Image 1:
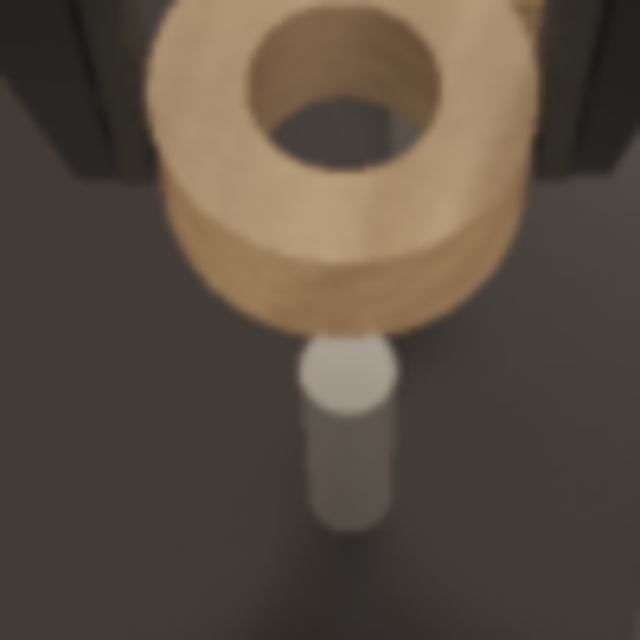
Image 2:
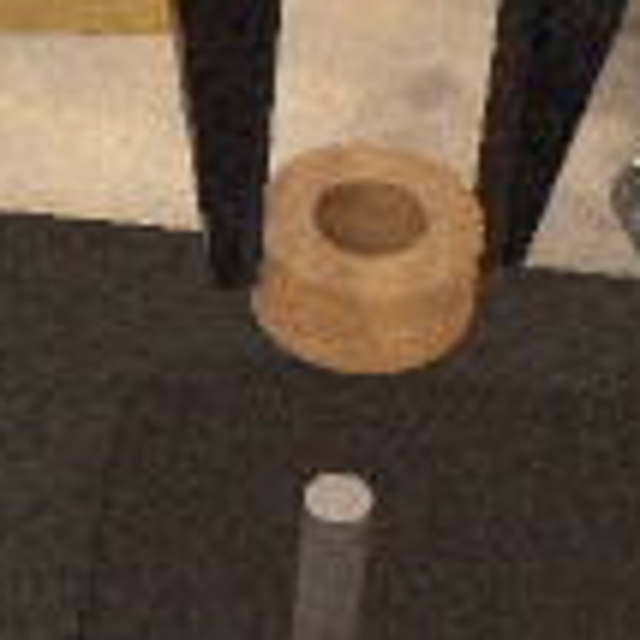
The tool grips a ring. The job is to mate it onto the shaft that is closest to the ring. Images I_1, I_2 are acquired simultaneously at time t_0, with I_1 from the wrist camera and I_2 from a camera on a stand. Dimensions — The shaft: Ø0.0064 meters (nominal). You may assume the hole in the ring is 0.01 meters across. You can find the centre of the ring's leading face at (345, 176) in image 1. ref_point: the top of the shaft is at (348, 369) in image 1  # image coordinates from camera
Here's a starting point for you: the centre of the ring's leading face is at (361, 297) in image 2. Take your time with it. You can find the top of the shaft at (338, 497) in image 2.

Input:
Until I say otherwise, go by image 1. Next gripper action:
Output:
It's lined up and straight, so slide it straight on.
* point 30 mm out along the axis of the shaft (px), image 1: (345, 160)
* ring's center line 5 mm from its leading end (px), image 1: (344, 132)
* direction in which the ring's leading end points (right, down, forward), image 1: [-0.04, 0.37, 0.93]
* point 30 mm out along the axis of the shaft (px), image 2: (363, 271)
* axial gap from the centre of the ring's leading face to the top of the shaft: 27 mm
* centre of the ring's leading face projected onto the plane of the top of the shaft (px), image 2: (339, 501)
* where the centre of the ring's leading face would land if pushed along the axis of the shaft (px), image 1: (348, 362)
